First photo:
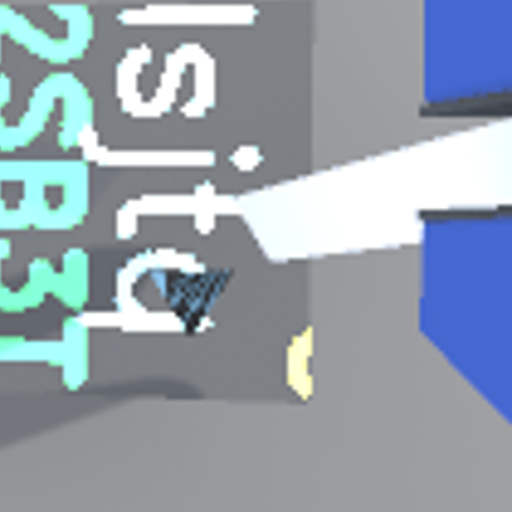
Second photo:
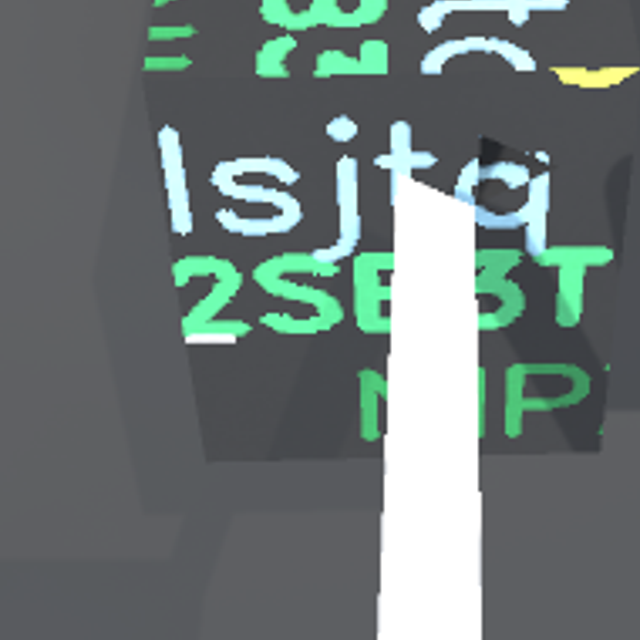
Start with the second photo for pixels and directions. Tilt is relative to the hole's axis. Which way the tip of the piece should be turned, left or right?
It should be turned to the left.

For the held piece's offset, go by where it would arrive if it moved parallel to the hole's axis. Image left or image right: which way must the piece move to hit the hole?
Image right

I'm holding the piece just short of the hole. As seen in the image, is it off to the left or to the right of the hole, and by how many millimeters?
To the left, 7.4 mm

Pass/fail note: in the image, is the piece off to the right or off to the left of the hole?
Off to the left

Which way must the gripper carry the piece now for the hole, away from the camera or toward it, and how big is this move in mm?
Away from the camera, 5.9 mm.

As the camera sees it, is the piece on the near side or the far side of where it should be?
the near side

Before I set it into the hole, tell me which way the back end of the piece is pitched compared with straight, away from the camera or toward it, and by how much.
Toward the camera by 4°

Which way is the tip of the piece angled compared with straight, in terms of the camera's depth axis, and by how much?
Away from the camera, 4°
